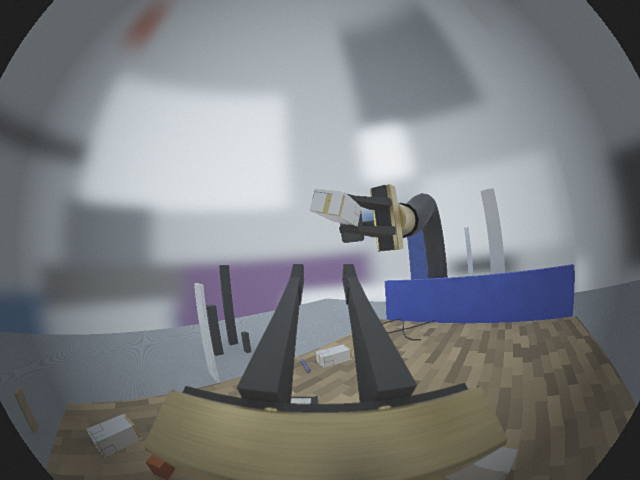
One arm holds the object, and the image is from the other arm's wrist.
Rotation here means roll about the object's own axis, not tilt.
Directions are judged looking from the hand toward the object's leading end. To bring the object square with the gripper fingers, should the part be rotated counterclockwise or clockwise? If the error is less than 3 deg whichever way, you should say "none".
clockwise

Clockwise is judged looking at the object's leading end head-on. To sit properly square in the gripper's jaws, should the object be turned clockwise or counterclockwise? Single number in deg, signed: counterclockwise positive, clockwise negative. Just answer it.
19

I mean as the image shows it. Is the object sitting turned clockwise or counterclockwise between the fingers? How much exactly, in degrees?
clockwise, 19 deg
